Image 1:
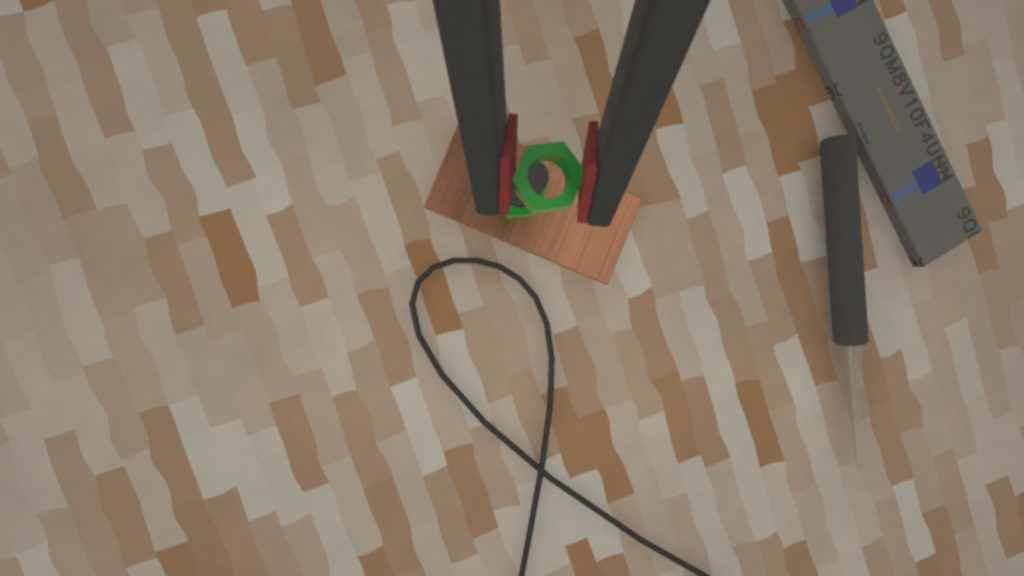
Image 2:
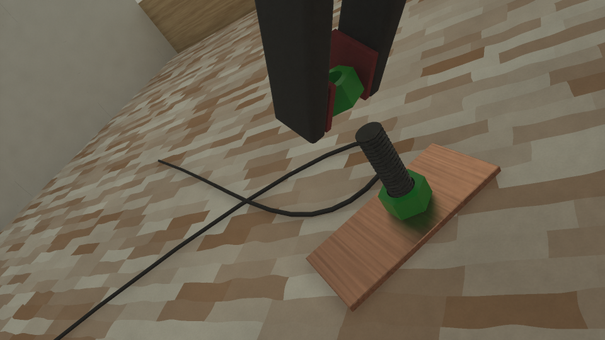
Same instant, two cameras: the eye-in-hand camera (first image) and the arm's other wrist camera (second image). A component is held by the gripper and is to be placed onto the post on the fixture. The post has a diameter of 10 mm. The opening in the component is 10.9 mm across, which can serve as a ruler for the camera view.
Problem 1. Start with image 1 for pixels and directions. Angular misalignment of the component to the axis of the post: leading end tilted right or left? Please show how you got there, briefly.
Leading end at (544, 181)
10 mm back along its center line: (550, 174)
If it were straight, that would be at (551, 174)
The difference has a component of 1.6 px left
At about 4.03 px/mm, that's 1.6 / 4.03 = 0.4 mm
Its top leans asin(0.4 / 10) = 2° that way, so its leading end points right
Answer: right

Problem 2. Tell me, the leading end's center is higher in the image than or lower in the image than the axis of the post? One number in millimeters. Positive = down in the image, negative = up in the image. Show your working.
Leading end at (544, 181), post at (532, 176)
Gap along the axis ≈ 13.2 mm
Pushed straight on, it lands at (536, 189)
Its miss has a component of 13.5 px down in the image
Scale that way ≈ 3.48 px/mm
Offset = 13.5 / 3.48 = 3.9 mm
Answer: +3.9
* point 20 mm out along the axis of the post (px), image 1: (545, 161)
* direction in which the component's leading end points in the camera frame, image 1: [-0.08, -0.03, 1.00]
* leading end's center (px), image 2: (338, 102)
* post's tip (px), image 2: (367, 130)
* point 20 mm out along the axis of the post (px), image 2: (339, 82)
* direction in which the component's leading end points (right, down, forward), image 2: [0.50, 0.72, 0.48]
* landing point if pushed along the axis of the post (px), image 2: (357, 133)

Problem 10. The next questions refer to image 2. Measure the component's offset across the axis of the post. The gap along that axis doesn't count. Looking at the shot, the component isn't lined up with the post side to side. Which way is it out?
Left

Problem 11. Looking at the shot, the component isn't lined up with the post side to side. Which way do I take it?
Right
